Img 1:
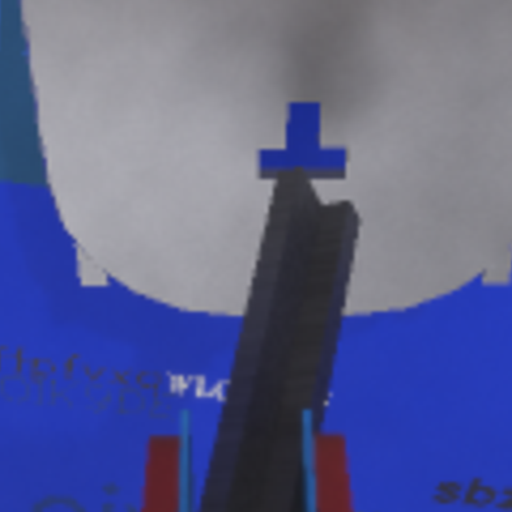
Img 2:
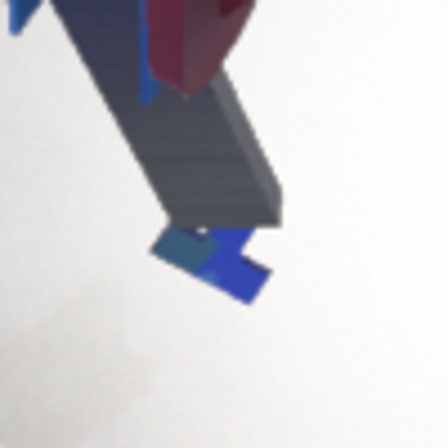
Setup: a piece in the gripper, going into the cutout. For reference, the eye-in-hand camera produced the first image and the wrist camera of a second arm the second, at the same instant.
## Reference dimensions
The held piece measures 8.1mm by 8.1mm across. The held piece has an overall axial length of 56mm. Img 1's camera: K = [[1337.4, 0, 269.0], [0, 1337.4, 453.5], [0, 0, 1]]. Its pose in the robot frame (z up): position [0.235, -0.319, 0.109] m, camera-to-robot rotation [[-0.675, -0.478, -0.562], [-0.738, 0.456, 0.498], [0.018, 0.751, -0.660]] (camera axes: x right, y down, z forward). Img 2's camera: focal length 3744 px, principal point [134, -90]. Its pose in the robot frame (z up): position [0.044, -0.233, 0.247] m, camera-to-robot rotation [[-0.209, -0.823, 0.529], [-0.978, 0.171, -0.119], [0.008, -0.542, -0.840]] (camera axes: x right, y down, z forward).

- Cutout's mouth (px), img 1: [303, 141]
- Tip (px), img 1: [306, 197]
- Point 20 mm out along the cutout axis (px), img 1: [310, 273]
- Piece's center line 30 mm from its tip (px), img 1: [249, 459]
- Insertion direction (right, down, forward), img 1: [-0.02, -0.75, 0.66]
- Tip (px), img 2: [232, 177]
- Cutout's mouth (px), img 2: [228, 234]
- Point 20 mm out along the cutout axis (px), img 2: [236, 102]
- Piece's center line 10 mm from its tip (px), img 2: [201, 116]
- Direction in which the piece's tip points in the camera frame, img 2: [0.24, 0.49, 0.84]
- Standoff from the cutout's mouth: 9.0 mm
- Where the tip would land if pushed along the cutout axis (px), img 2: [228, 234]
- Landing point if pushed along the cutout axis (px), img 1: [303, 141]
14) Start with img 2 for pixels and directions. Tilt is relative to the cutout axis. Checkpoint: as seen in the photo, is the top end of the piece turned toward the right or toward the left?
left
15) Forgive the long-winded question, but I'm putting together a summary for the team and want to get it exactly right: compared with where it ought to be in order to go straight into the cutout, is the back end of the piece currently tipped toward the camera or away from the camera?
Toward
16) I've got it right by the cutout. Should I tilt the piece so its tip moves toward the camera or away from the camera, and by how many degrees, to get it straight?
Tip toward the camera, 3°
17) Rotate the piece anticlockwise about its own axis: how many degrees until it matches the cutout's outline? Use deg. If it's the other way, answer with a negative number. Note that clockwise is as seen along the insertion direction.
-24
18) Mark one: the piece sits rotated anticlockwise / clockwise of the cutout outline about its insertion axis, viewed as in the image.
anticlockwise
